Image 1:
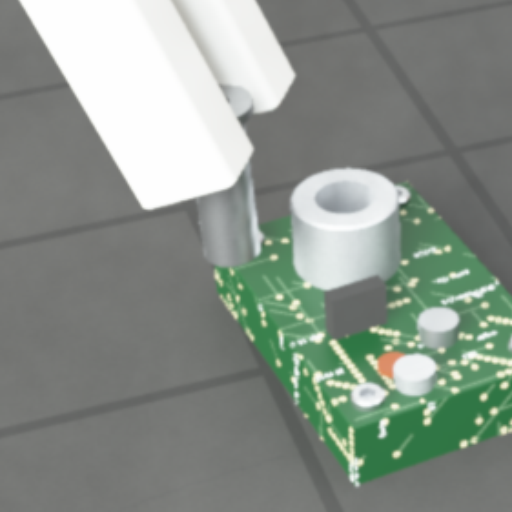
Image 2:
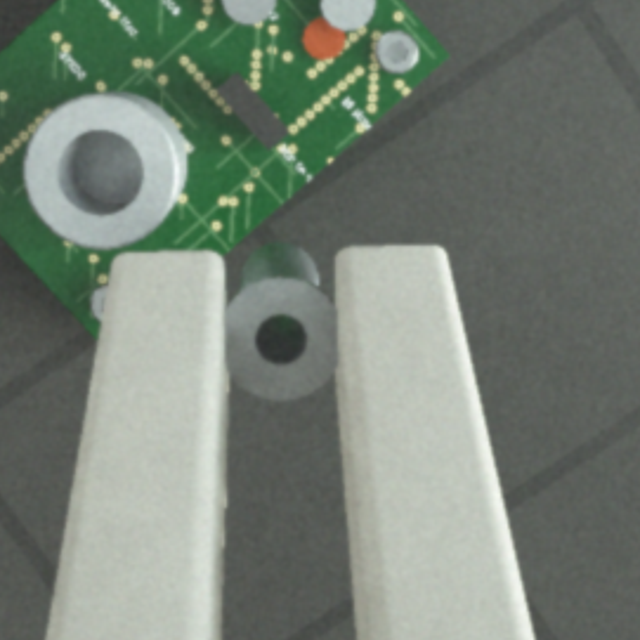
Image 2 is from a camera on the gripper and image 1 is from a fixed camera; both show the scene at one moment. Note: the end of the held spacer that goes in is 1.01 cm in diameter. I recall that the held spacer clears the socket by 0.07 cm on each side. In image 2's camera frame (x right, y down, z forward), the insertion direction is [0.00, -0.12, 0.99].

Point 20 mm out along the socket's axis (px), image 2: (75, 188)
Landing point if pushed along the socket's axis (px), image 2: (279, 277)
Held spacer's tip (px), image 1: (232, 250)
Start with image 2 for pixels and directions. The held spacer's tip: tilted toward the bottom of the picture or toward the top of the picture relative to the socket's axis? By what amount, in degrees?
Up, 2°
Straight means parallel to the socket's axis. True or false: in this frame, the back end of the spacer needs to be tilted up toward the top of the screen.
True
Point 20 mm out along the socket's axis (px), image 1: (340, 107)
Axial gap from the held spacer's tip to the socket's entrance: 2 mm
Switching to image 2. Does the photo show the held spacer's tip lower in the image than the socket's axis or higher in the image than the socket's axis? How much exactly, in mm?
Lower, 14 mm
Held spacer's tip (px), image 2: (279, 279)
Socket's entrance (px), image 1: (344, 197)
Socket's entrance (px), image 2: (100, 172)
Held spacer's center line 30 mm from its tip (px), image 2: (280, 336)
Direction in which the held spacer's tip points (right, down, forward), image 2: [-0.02, -0.15, 0.99]
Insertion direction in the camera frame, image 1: [-0.01, 0.84, 0.54]
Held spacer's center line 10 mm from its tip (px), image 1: (226, 205)
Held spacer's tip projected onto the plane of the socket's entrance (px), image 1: (232, 257)
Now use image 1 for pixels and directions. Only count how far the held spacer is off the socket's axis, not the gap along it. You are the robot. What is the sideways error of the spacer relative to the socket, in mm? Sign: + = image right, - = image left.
-21 mm
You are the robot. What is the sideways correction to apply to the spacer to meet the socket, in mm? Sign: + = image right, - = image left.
+21 mm
